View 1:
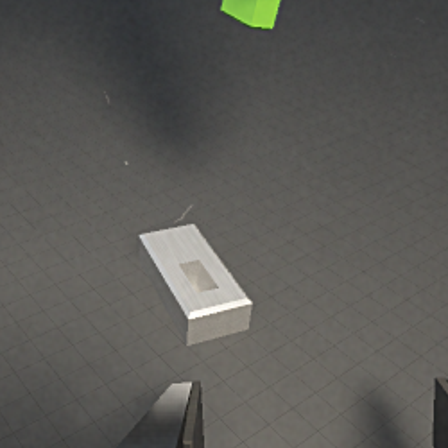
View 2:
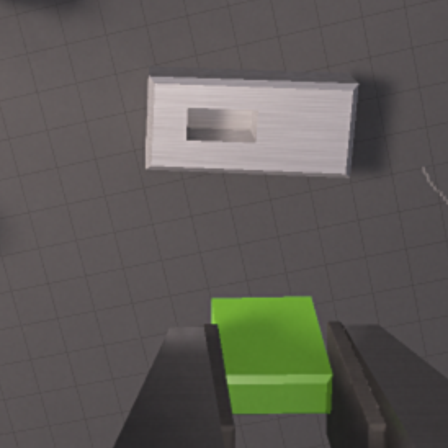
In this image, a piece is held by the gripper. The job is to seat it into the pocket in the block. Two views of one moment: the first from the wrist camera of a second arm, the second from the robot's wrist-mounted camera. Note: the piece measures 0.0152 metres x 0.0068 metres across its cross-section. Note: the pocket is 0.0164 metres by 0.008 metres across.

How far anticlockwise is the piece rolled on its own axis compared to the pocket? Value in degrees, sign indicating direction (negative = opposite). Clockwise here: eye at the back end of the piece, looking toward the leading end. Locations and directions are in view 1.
4
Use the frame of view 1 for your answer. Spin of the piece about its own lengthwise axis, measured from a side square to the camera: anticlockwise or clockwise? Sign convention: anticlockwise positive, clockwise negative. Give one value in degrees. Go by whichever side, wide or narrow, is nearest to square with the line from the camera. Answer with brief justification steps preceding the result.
Across its leading end, its midline runs from (237, 21) to (253, 22)
Square to the camera, that would run from (235, 19) to (254, 24)
So it's rolled about 35° anticlockwise
So: 35
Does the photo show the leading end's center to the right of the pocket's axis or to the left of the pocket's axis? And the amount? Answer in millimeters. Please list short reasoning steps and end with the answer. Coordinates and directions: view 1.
Leading end at (245, 22), pocket at (198, 275)
Gap along the axis ≈ 84.2 mm
Pushed straight in, it lands at (219, 270)
Its miss has a component of 21.1 px to the right
Scale that way ≈ 2.9 px/mm
Offset = 21.1 / 2.9 = 7.3 mm
So: Right, 7.3 mm
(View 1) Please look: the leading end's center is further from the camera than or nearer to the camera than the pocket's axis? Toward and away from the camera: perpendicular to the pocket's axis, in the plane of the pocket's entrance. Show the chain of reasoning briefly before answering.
View 1: leading end at (245, 22), pocket at (198, 275)
View 2: leading end at (260, 312), pocket at (221, 125)
Let g be the gap along the axis, d the offset away from view 1's camera, and s the offset to the right in view 1
s ≈ 7.3 mm
In view 1 it looks 67.7 mm out along the axis: 0.78 g + 0.63 d - 0.01 s = 67.7
In view 2 it looks -2.4 mm across the axis (right is positive): 0.69 d - 0.72 s = -2.4
Solving: g = 83.5 mm, d = 4.1 mm
So: Further
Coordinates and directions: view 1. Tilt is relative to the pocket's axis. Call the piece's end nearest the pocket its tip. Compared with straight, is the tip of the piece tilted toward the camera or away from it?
The tip is tilted 6° toward the camera.
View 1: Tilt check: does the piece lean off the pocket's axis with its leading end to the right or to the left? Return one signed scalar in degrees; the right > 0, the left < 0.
-9
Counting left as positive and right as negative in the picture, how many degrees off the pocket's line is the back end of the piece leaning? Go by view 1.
-9°
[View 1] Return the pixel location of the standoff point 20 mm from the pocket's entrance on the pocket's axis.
(201, 227)
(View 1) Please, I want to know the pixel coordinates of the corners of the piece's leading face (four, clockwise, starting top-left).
(224, 14), (240, 15), (267, 30), (250, 28)
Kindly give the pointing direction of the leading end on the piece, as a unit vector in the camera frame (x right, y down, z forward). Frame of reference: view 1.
[-0.20, 0.83, 0.52]
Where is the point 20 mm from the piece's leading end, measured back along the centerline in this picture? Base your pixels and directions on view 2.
(276, 396)
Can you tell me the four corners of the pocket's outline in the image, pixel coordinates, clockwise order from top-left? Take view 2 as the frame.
(187, 107), (258, 110), (256, 143), (186, 140)
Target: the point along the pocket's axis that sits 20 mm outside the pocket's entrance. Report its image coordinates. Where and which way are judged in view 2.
(228, 148)
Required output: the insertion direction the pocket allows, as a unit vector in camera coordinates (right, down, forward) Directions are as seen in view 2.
[0.08, -0.24, 0.97]
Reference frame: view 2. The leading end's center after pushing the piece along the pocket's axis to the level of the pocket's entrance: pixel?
(221, 159)
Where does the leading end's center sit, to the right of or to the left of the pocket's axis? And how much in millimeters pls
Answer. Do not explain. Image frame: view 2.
Left, 2.3 mm
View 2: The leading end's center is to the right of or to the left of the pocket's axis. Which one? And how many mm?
Left, 2.3 mm
